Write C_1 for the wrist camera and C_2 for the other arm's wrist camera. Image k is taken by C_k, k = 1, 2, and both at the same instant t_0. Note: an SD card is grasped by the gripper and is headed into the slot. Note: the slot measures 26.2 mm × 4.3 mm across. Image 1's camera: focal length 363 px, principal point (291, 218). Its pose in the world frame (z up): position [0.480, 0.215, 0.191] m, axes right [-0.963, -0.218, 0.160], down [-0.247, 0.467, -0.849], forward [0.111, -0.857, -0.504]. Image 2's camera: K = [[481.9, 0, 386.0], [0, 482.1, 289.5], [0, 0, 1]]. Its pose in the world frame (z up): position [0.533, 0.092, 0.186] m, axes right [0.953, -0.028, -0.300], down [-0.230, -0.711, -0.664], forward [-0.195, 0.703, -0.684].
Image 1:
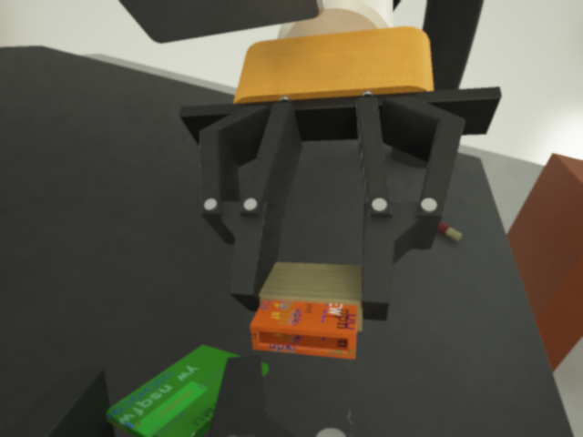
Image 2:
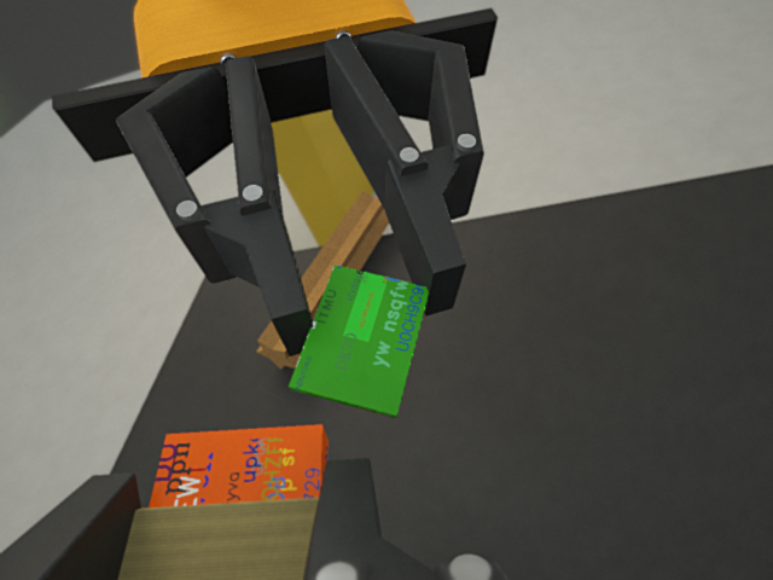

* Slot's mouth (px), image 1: (301, 342)
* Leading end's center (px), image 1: (234, 356)
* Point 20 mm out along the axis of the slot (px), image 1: (286, 398)
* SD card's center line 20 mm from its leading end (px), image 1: (180, 400)
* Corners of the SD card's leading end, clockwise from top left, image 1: (203, 344), (268, 364), (268, 371), (203, 350)
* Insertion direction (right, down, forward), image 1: [0.21, -0.36, 0.91]
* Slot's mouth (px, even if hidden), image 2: (250, 437)
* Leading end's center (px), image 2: (342, 402)
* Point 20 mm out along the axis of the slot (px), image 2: (261, 352)
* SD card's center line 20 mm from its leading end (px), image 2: (368, 320)
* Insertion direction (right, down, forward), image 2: [0.05, 0.79, -0.62]
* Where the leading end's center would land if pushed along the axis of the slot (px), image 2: (341, 434)
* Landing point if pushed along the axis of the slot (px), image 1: (242, 340)

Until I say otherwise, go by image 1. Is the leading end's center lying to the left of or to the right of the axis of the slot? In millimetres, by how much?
Left, 16.5 mm

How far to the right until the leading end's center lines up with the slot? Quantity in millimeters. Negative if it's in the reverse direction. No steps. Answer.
16.5

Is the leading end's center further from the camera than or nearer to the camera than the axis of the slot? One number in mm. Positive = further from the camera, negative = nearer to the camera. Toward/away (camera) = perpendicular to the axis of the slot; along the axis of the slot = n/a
8.3

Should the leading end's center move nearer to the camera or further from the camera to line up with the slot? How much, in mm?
Nearer, 8.3 mm

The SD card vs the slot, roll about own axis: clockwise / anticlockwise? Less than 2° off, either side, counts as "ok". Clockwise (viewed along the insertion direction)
Anticlockwise

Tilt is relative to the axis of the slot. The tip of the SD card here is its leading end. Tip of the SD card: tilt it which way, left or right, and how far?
20° to the left
